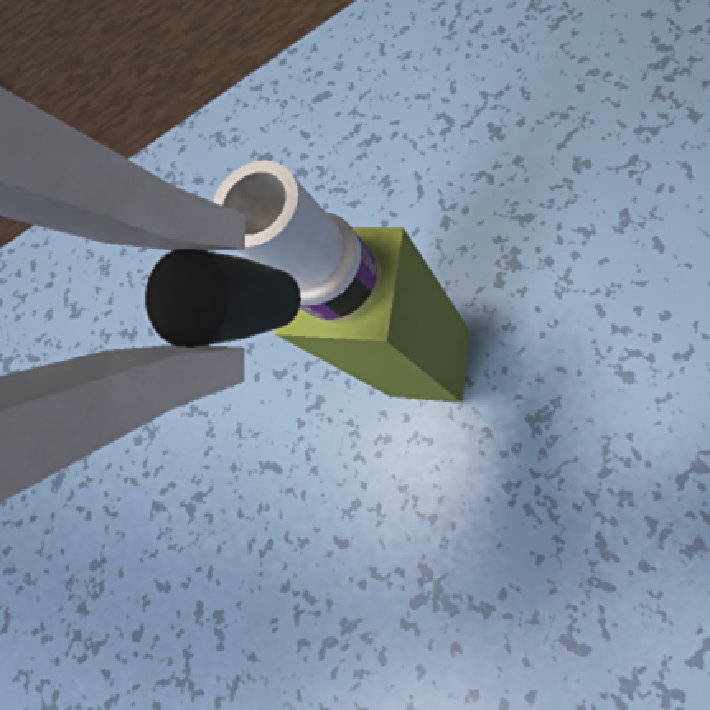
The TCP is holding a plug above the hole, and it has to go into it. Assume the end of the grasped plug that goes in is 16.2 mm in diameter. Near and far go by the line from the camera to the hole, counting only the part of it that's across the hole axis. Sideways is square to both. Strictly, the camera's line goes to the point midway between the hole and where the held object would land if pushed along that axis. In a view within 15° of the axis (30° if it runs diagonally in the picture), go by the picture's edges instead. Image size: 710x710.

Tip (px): (274, 298)
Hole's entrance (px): (253, 202)
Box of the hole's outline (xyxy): [222, 172, 285, 234]
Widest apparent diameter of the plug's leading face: 59 px
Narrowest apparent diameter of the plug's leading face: 52 px
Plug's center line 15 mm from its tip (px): (231, 298)
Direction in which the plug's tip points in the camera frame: [0.29, -0.01, 0.96]
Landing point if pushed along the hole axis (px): (282, 303)
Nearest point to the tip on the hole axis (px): (246, 196)
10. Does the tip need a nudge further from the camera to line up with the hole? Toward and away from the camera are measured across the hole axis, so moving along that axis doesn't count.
Yes
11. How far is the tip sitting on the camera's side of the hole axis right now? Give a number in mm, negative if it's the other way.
24.6
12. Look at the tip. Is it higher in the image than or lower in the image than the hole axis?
Lower
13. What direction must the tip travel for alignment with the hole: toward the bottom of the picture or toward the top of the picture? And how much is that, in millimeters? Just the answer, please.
14.1 mm up
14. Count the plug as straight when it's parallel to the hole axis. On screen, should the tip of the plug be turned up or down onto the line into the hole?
down
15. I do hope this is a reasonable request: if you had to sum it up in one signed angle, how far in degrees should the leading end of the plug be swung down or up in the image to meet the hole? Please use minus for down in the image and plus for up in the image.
-16°
